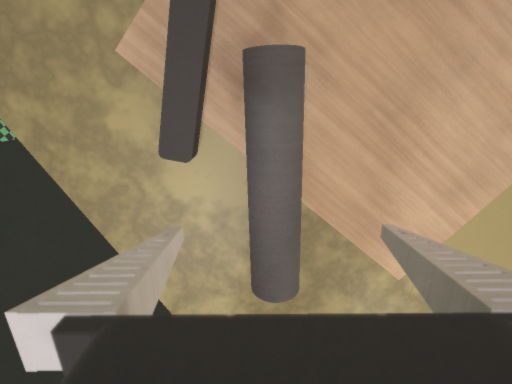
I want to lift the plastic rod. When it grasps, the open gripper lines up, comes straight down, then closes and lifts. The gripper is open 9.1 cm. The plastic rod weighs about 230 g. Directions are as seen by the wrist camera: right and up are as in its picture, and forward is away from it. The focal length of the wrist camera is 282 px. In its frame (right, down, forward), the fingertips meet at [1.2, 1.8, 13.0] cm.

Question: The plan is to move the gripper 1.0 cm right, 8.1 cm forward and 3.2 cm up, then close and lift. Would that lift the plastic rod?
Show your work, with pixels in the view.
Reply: Open fingertips: [223, 174] and [345, 172]
Their height above the table: 2.5 cm
Way in: clear.
The fingers overlap it by 1.7 cm from their tips.
Width at the pads: 4.0 cm
Once gripped, the pads press on it about 10° from head-on.
Weight: about 230 g
Center of mass: [274, 184], 0.9 cm horizontally from the middle of where it's gripped
The pads can hold that.
Answer: Yes.
